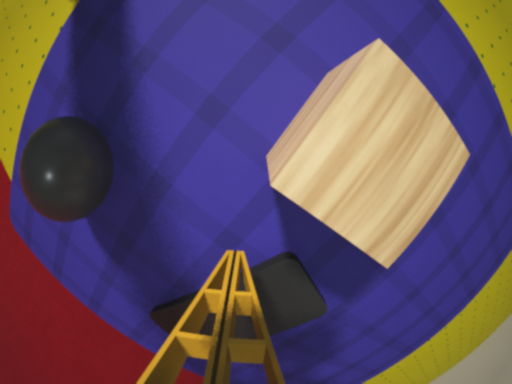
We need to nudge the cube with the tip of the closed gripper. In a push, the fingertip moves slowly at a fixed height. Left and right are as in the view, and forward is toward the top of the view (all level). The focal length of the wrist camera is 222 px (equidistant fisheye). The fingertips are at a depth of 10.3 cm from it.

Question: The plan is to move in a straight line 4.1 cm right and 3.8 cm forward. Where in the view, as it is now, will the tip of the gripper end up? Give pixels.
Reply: (329, 180)

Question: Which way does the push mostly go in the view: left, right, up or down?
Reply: right

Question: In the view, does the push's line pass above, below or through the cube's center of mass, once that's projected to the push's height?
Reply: Through it

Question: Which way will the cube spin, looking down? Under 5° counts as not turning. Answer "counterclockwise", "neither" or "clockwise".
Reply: neither
